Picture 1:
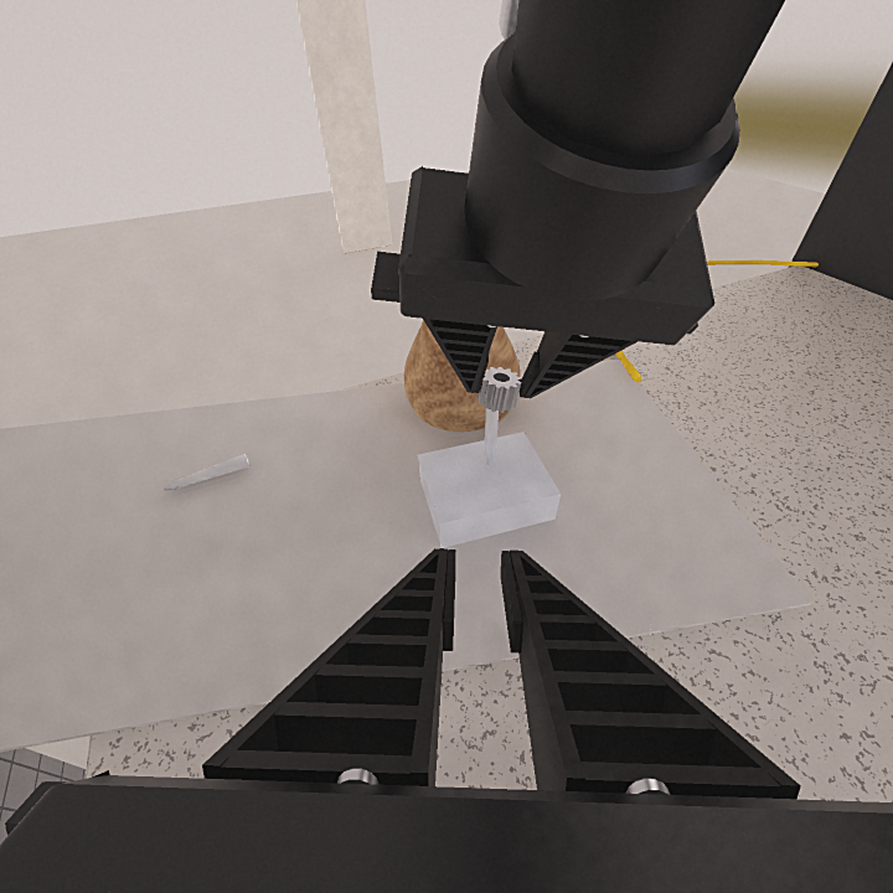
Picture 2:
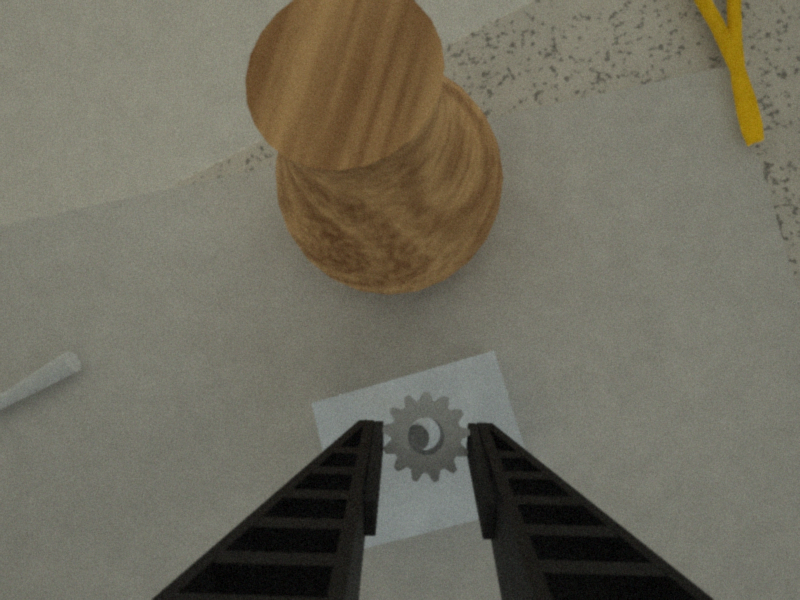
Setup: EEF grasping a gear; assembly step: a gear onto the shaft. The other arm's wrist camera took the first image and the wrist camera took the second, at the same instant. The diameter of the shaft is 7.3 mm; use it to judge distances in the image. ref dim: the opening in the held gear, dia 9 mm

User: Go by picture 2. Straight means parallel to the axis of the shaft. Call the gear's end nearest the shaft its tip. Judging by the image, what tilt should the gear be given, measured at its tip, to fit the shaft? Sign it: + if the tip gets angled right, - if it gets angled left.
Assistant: 7°

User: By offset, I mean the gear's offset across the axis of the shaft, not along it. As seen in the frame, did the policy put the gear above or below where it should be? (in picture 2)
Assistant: Above

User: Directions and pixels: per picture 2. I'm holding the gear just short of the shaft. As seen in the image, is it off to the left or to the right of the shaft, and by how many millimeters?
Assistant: To the right, 2.3 mm

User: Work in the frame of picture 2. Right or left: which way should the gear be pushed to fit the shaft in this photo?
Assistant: It should be pushed to the left.

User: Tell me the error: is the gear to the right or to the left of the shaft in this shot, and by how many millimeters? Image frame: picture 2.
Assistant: To the right, 2.3 millimeters

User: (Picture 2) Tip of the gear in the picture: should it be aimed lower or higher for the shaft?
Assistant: higher

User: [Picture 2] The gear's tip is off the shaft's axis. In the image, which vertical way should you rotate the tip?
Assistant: Up

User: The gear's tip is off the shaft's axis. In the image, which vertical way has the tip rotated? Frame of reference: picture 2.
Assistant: Down
